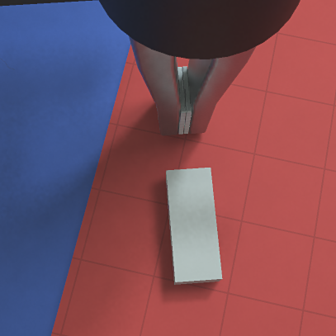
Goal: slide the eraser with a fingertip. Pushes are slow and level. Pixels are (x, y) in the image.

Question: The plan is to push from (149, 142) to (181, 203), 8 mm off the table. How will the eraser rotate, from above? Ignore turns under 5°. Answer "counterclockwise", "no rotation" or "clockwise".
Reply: no rotation
